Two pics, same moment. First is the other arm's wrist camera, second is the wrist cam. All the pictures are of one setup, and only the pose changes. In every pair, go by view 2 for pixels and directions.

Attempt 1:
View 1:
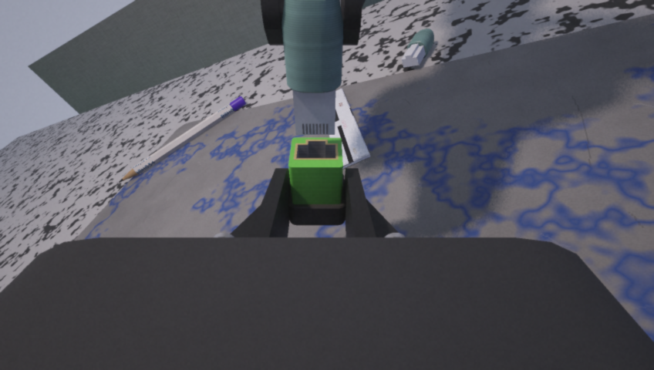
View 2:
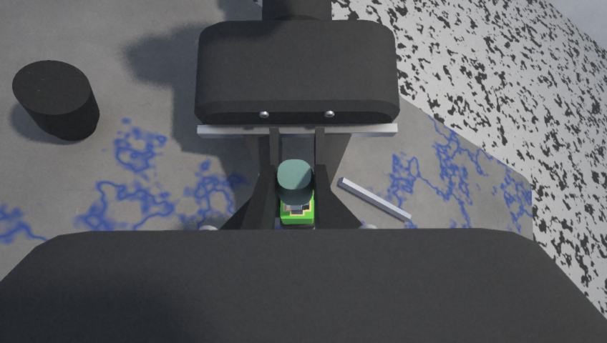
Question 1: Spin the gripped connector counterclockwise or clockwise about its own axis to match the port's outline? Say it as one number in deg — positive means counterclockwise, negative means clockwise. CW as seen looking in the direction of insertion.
0
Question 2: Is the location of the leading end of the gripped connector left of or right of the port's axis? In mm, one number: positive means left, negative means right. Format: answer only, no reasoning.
0.0
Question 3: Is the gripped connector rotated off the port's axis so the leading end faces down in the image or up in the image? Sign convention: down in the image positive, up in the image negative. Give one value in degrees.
0
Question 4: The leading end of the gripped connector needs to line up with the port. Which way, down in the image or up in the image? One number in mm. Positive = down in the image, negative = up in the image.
0.0
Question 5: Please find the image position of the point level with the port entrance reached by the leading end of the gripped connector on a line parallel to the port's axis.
(297, 202)
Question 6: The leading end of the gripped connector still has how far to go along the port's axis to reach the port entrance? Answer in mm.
8.3 mm

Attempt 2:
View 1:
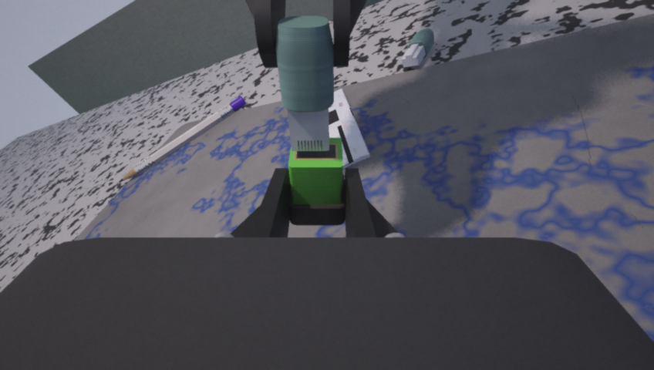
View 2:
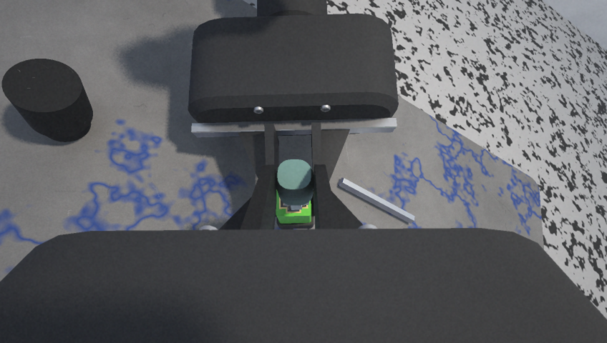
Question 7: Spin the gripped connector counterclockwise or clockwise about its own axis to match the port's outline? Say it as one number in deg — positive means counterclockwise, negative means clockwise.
+1
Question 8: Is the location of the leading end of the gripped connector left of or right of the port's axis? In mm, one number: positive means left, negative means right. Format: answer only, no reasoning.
-1.6
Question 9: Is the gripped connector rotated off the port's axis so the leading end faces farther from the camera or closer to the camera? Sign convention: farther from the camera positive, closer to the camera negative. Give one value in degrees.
+2
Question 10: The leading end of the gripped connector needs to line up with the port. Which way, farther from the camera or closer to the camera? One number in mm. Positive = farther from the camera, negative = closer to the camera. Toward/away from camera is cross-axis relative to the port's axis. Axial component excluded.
+0.4
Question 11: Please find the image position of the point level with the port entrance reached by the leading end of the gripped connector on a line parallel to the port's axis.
(296, 199)
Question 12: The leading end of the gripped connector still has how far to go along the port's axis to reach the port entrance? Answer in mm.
2.1 mm

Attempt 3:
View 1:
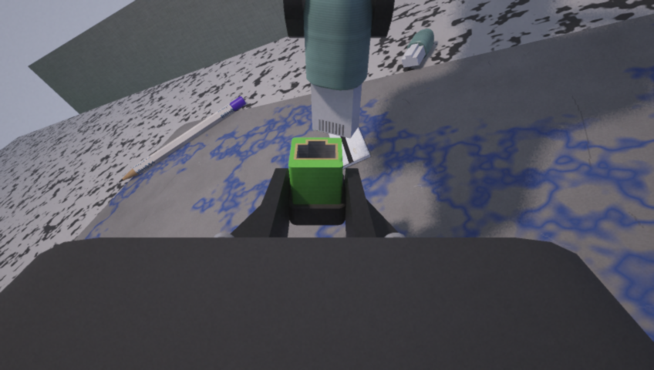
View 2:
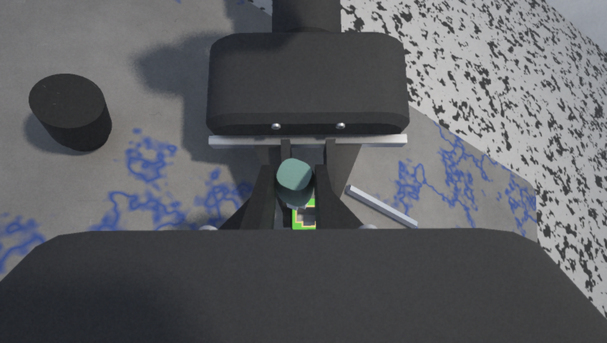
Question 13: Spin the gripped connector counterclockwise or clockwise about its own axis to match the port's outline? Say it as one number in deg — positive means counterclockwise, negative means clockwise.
+24
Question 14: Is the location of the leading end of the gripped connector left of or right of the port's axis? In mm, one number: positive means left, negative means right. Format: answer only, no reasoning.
+6.0
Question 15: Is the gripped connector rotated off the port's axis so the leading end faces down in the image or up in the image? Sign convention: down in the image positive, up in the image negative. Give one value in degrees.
0
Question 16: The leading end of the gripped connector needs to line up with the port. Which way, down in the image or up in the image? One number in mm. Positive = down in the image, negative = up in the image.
+5.1
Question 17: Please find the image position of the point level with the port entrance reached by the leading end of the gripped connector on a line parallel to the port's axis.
(297, 204)
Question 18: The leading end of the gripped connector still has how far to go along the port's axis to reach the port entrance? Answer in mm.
11.7 mm

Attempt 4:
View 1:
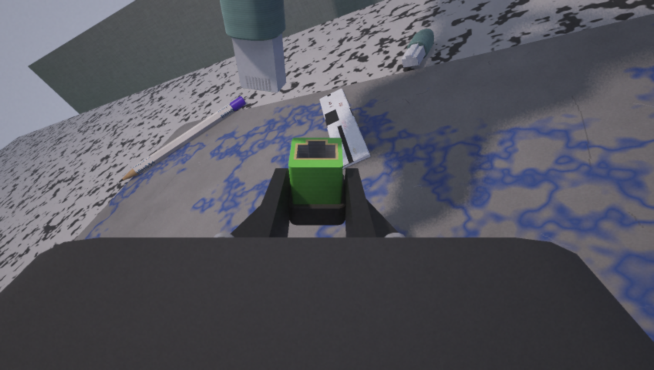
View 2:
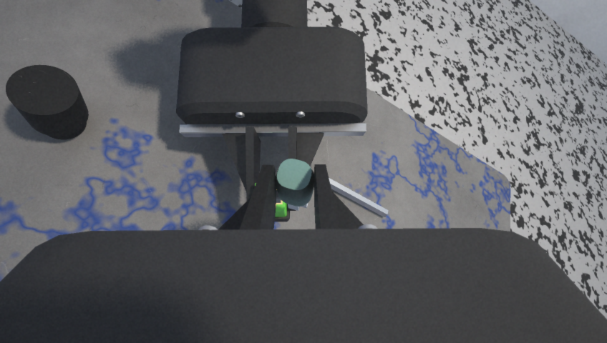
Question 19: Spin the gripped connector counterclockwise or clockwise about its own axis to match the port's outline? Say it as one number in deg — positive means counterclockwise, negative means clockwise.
+16
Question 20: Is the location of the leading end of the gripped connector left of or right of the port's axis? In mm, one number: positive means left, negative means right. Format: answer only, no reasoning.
-15.2
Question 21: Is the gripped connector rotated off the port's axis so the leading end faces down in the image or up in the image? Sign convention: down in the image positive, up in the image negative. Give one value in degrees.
0
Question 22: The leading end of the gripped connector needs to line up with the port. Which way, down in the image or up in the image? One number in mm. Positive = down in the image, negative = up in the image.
-6.2
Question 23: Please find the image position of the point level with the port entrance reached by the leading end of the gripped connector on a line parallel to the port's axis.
(297, 207)
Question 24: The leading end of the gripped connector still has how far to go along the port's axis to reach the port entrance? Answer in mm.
19.3 mm
